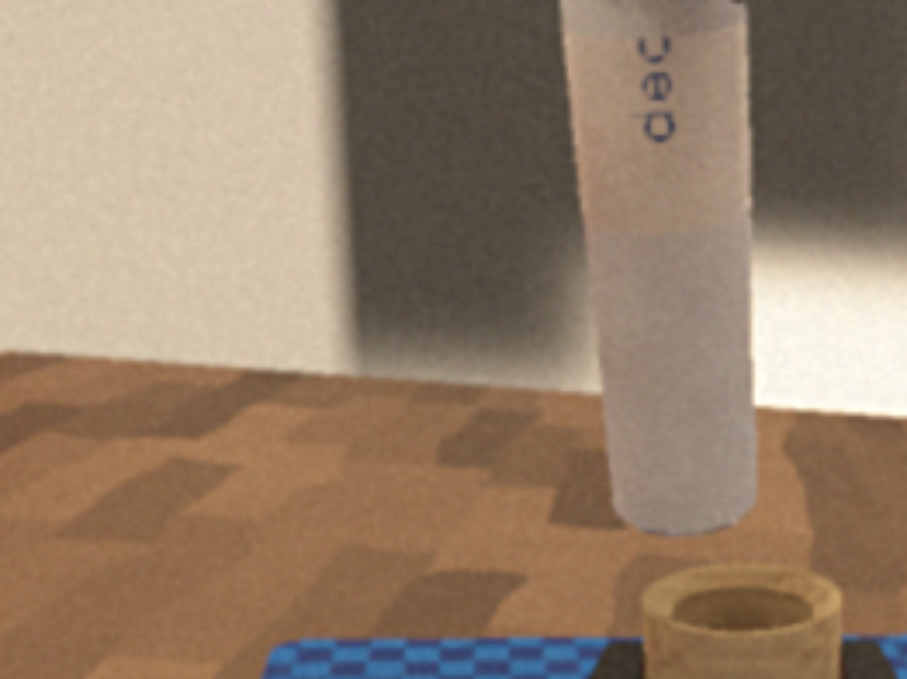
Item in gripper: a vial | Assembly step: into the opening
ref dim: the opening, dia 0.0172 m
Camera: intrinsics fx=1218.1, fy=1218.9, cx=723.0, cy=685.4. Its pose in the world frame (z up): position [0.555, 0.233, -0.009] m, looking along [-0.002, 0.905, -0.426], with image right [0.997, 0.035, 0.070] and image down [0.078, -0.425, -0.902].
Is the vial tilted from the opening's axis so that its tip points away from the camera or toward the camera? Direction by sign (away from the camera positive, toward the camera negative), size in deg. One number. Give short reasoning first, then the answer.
If it were straight, the vial would be seen about 73° from end-on
It's seen about 62° from end-on
Its rear end leans 73 - 62 = 11° toward the camera, so its tip points away from the camera
So: 11
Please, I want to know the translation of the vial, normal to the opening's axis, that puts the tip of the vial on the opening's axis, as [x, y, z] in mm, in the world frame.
[6.3, 0.9, 0.5]
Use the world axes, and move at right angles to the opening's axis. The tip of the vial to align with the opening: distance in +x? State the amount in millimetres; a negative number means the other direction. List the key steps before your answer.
Move right ≈ 6.4 mm, along [1.00, 0.05, 0.08]
Move away from the camera ≈ 0.6 mm, along [-0.05, 1.00, 0.00]
x: 6.4 × 1.0 + 0.6 × -0.05 = 6.4 mm
So: 6.4
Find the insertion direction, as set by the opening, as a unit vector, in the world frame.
[0.08, 0.01, -1.00]
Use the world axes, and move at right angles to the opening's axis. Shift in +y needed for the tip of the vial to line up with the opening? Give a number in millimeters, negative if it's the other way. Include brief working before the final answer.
Move right ≈ 6.4 mm, along [1.00, 0.05, 0.08]
Move away from the camera ≈ 0.6 mm, along [-0.05, 1.00, 0.00]
y: 6.4 × 0.05 + 0.6 × 1.0 = 0.9 mm
So: 0.9
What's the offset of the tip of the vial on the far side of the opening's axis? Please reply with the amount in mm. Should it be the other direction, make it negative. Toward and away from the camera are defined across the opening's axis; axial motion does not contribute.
-0.6
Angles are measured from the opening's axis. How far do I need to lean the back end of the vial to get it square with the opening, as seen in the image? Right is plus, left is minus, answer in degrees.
2°
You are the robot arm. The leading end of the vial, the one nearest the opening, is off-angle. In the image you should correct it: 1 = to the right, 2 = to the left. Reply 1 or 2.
2
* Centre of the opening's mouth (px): [742, 597]
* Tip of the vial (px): [685, 504]
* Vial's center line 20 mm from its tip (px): [674, 334]
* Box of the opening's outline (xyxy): [669, 572, 814, 624]
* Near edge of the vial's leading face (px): [685, 537]
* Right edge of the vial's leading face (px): [749, 502]
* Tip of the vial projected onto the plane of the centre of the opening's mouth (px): [688, 599]
